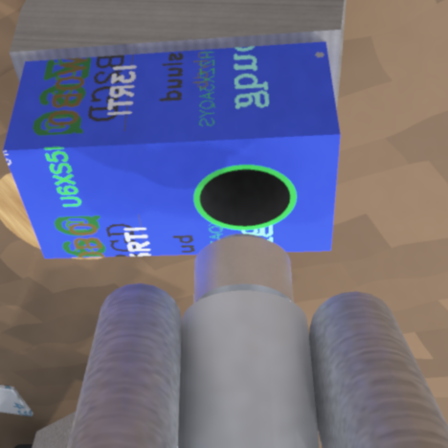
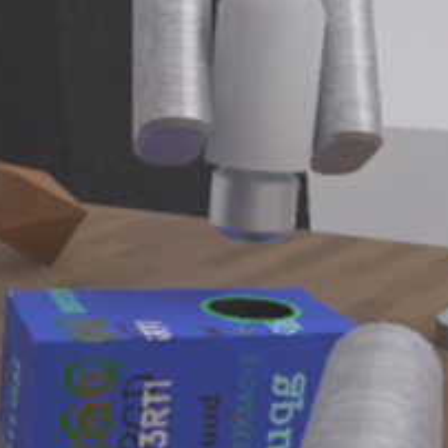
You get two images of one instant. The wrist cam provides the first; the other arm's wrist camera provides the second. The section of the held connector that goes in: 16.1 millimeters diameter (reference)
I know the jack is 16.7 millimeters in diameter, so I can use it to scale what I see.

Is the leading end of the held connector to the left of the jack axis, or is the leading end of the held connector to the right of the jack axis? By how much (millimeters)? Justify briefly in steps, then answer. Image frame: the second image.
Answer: Tip at [250, 236], jack at [251, 308]
Gap along the axis ≈ 13.7 mm
Pushed straight in, it lands at [243, 306]
Its miss has a component of 7.6 px to the left
Scale that way ≈ 5.27 px/mm
Offset = 7.6 / 5.27 = 1.4 mm
Final answer: 1.4 mm left
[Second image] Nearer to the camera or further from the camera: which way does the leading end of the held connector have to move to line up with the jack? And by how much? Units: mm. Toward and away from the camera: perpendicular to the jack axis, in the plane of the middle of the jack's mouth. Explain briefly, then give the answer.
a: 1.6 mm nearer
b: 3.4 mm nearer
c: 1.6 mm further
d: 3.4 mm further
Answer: The second image: tip at [250, 236], jack at [251, 308]
The first image: tip at [241, 253], jack at [244, 198]
Let g be the gap along the axis, d the offset away from the second image's camera, and s the offset to the right in the second image
s ≈ -1.4 mm
In the second image it looks 13.7 mm out along the axis: 0.97 g + 0.25 d = 13.7
In the first image it looks 9.3 mm out along the axis: 0.77 g - 0.6 d + 0.22 s = 9.3
Solving: g = 13.7 mm, d = 1.6 mm
Final answer: a
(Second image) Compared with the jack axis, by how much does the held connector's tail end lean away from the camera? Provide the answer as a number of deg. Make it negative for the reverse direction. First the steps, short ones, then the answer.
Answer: If it were straight, the held connector would be seen about 79° from end-on
It's seen about 79° from end-on
Its tail end leans 79 - 79 = 0°
Final answer: 0
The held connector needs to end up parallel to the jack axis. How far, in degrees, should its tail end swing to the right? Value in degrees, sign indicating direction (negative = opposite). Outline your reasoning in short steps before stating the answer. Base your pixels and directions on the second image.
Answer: Tip at [250, 236]
30 mm back along its center line: [265, 79]
If it were straight, that would be at [265, 79]
The difference has a component of 0.0 px to the right
At about 5.37 px/mm, that's 0.0 / 5.37 = 0.0 mm
Its tail end leans asin(0.0 / 30) = 0° that way
Final answer: 0
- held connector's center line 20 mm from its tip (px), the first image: [245, 358]
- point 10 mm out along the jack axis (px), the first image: [246, 242]
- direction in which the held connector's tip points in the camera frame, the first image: [0.07, -0.75, 0.66]
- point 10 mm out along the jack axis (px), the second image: [256, 257]
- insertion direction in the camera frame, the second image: [-0.11, 0.99, 0.11]
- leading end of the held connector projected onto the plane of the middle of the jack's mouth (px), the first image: [240, 192]
